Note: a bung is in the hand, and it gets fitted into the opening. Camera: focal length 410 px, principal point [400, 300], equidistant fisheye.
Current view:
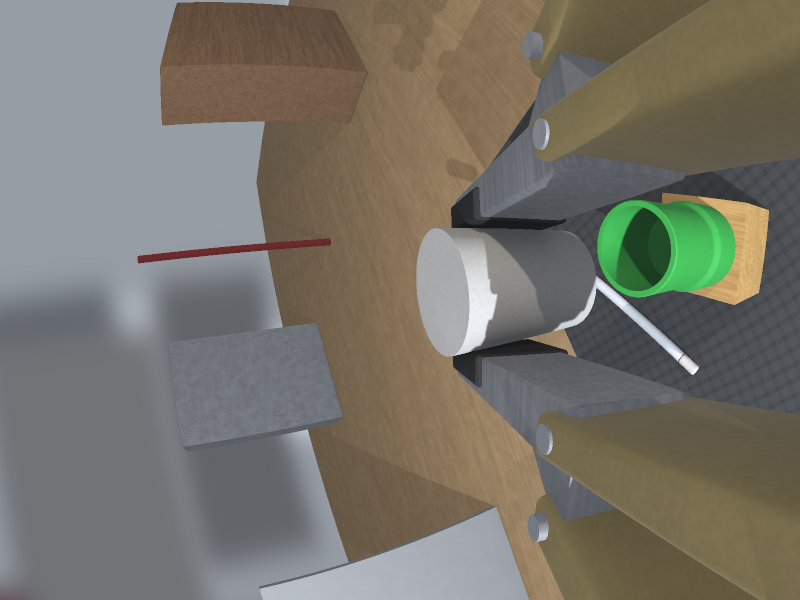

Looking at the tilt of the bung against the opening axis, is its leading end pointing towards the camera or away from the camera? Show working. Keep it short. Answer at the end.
If it were straight, the bung would be seen about 40° from end-on
It's seen about 50° from end-on
Its tail end leans 50 - 40 = 10° away from the camera, so its leading end points towards the camera
So: towards
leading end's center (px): [563, 278]
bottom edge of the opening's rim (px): [638, 291]
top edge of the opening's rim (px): [629, 206]
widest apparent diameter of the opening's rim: 85 px
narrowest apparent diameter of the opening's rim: 69 px
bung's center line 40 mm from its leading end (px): [440, 292]
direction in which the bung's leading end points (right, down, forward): [0.95, -0.11, 0.30]
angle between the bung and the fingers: 78°
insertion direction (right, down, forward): [0.89, -0.11, 0.45]
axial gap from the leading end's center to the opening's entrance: 43.2 mm
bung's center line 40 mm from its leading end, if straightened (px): [453, 292]
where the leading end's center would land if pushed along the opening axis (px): [634, 269]
